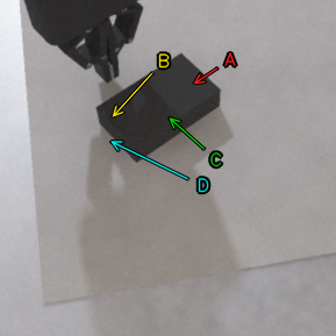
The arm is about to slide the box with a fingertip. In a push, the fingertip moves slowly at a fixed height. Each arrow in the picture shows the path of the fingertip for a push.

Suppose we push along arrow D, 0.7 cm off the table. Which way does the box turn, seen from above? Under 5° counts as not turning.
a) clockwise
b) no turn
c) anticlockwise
a
